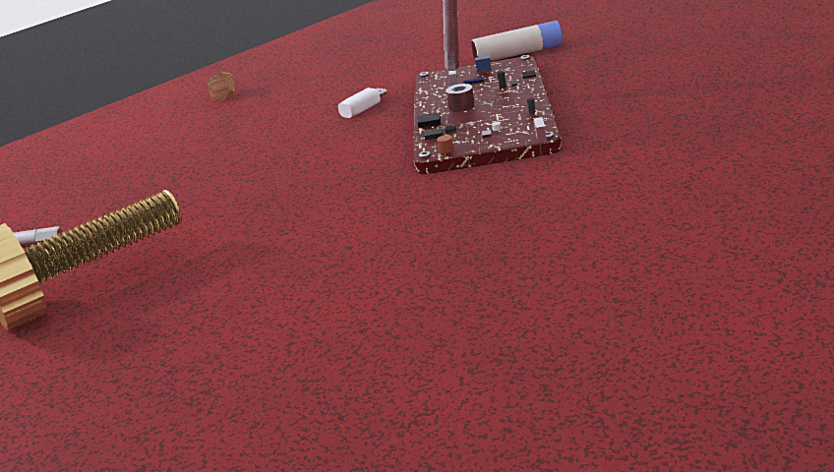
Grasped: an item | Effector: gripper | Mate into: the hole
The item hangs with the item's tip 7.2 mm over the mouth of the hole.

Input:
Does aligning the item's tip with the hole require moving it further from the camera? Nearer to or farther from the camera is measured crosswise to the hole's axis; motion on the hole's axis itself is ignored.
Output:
no
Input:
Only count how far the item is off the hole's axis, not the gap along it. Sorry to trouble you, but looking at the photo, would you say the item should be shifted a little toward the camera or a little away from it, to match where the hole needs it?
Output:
toward
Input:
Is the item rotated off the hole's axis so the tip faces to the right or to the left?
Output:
left
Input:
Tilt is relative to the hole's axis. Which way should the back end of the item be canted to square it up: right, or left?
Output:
It should be canted left.
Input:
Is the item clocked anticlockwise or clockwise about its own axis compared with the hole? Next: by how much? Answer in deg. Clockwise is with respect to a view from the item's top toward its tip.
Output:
Hard to tell from this view: somewhere between 22° clockwise and 11° anticlockwise. A closer look or another angle would help.
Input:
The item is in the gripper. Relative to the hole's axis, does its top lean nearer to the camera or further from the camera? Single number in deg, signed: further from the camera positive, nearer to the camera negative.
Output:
-10
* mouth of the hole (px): (458, 88)
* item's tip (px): (451, 68)
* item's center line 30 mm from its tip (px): (450, 12)
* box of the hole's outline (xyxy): [451, 85, 466, 91]
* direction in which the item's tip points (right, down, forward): [0.04, 0.80, 0.60]
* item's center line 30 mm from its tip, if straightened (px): (442, 9)
